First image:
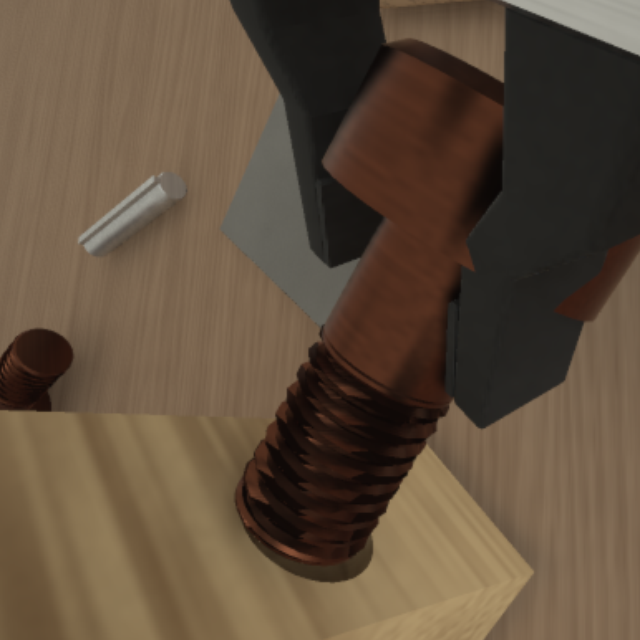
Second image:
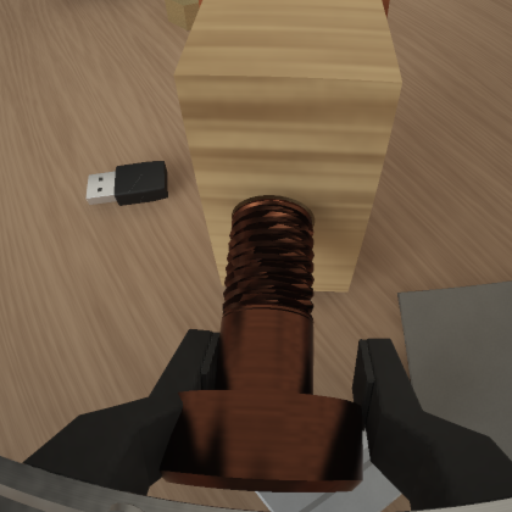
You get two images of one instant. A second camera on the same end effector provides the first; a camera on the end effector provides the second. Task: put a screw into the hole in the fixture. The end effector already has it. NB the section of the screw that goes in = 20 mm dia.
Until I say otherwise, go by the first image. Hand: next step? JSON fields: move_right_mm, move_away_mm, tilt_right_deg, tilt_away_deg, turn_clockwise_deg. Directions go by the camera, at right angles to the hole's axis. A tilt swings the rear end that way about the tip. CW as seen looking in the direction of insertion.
{"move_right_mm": 1.7, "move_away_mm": 2.1, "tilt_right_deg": 1, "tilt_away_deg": -1, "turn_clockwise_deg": 0}
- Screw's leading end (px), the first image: [300, 515]
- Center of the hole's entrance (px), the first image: [309, 523]
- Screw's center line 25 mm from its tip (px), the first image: [385, 369]
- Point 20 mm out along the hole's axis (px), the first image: [377, 414]
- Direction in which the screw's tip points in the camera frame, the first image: [-0.50, 0.84, 0.22]
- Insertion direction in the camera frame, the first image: [-0.52, 0.82, 0.24]
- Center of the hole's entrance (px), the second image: [273, 220]
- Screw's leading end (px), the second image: [272, 220]
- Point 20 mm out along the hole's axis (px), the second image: [267, 293]
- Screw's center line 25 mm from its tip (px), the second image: [267, 318]
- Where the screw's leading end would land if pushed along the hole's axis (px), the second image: [272, 214]
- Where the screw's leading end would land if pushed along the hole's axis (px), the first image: [293, 525]
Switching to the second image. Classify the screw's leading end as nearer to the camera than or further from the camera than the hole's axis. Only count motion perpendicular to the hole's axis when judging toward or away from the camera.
Nearer
